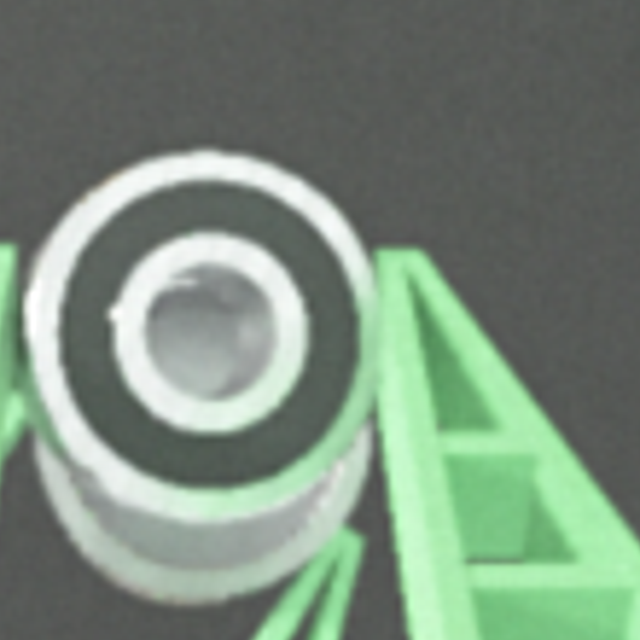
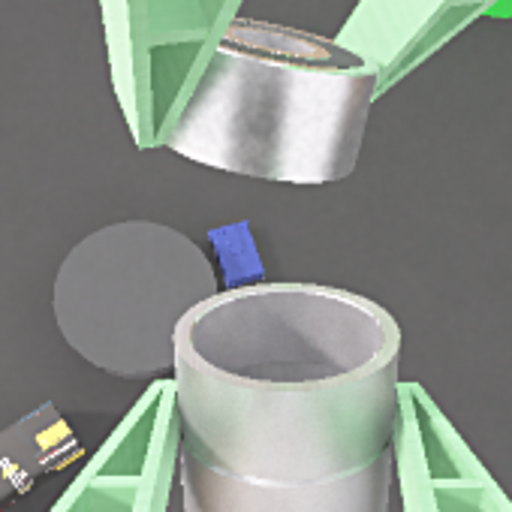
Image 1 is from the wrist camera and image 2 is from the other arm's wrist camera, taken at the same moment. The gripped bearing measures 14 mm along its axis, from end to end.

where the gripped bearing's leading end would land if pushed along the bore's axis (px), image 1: (169, 391)

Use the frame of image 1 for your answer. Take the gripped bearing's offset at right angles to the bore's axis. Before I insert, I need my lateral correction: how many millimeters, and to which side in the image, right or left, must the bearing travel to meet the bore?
3.6 mm, right

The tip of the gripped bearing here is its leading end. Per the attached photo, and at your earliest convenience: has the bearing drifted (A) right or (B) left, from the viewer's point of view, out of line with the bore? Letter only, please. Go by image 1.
B
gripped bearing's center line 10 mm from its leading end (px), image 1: (202, 334)
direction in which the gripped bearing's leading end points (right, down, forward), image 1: [-0.23, 0.19, 0.96]
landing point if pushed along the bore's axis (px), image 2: (256, 329)

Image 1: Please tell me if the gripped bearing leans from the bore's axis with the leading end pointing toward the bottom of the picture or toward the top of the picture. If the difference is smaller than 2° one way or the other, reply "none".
up

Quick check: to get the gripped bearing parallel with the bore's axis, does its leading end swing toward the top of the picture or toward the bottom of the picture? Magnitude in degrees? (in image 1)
7° down
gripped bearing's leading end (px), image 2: (254, 142)
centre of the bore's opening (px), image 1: (204, 421)
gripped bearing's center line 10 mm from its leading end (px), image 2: (268, 70)
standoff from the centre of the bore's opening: 0.0289 m
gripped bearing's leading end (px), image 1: (177, 342)

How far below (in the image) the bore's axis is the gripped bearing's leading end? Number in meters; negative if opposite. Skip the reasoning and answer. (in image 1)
-0.0030
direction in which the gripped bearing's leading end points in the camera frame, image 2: [-0.21, 0.87, 0.44]
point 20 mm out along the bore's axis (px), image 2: (287, 206)

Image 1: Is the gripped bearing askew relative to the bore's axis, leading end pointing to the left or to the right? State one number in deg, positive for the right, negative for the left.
-10

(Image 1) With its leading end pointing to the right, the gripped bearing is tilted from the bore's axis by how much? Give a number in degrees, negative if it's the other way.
-10
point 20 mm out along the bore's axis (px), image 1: (214, 393)
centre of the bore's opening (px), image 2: (287, 331)
